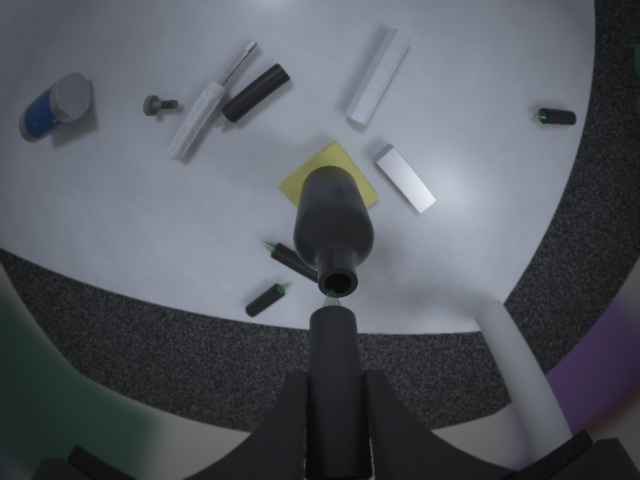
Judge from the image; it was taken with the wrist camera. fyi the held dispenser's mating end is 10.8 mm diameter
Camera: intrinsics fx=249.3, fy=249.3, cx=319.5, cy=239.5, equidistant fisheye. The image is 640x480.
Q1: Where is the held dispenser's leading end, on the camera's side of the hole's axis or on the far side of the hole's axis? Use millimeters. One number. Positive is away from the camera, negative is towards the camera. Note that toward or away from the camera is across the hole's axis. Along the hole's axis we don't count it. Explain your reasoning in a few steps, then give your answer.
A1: Leading end at x=331, y=291, hole at x=338, y=283
Gap along the axis ≈ 7.6 mm
Pushed straight in, it lands at x=330, y=279
Its miss has a component of 4.9 px towards the camera
Scale that way ≈ 1.67 px/mm
Offset = 4.9 / 1.67 = 2.9 mm
=> -2.9
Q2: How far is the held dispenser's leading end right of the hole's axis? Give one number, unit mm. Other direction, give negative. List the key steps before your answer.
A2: Leading end at x=331, y=291, hole at x=338, y=283
Gap along the axis ≈ 7.6 mm
Pushed straight in, it lands at x=330, y=279
Its miss has a component of 7.0 px left
Scale that way ≈ 2.25 px/mm
Offset = 7.0 / 2.25 = 3.1 mm
=> -3.1
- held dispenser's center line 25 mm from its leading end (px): x=333, y=340
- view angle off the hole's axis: 42°
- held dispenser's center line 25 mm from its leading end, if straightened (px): x=333, y=340
